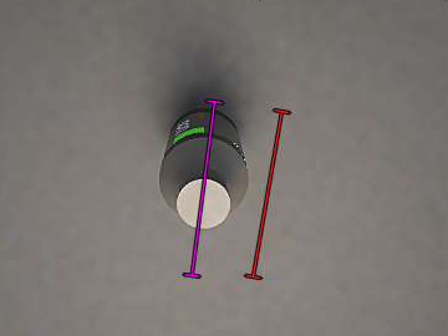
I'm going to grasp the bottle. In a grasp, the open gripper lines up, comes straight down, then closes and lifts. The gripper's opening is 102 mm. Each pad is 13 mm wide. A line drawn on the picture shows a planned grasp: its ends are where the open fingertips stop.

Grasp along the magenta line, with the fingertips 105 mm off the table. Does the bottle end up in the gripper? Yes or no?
Yes
